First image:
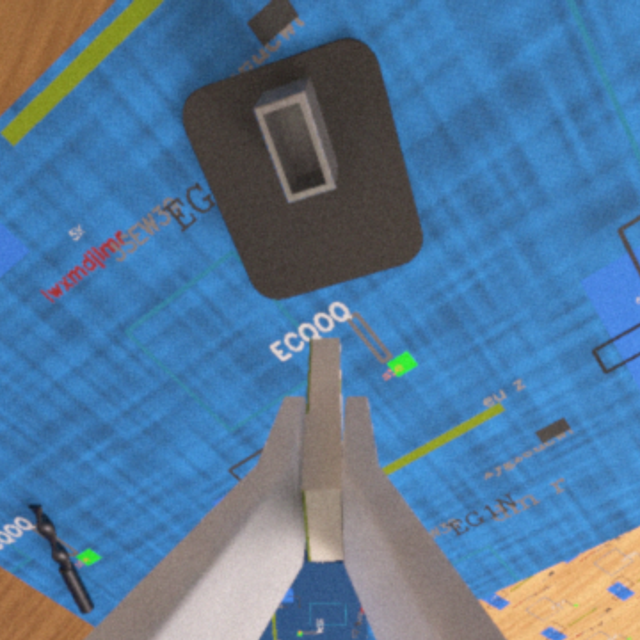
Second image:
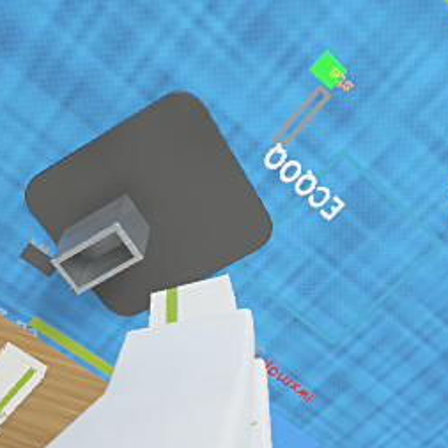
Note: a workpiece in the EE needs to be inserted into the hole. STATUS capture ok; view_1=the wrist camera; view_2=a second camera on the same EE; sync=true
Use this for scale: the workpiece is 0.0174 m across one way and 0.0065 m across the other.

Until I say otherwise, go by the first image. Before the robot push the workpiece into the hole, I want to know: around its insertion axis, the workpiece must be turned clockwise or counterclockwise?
Counterclockwise

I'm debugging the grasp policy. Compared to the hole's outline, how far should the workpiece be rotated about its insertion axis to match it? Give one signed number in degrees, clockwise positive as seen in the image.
-17°

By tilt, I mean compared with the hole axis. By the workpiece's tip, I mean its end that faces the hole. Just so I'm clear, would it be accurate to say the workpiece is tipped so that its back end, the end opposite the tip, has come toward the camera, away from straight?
No

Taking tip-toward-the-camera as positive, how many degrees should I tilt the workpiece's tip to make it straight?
-3 degrees

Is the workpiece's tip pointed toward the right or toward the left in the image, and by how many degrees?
Toward the left, 2°

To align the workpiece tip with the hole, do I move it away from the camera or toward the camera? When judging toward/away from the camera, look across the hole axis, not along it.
Toward

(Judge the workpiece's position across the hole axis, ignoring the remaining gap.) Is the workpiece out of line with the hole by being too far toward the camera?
No
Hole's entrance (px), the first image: [295, 150]
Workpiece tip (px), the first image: [326, 371]
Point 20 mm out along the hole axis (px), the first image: [289, 170]
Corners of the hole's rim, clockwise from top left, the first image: [262, 114], [299, 102], [326, 184], [291, 195]
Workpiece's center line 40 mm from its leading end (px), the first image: [324, 497]
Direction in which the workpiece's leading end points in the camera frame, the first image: [-0.05, -0.62, 0.78]
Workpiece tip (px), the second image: [193, 296]
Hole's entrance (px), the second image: [96, 260]
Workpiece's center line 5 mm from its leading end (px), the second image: [194, 306]
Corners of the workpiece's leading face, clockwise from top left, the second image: [151, 293], [228, 273], [234, 299], [160, 318]
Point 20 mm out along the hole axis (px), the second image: [86, 290]
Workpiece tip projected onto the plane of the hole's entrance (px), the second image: [197, 208]
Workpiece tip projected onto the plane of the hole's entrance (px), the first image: [332, 273]
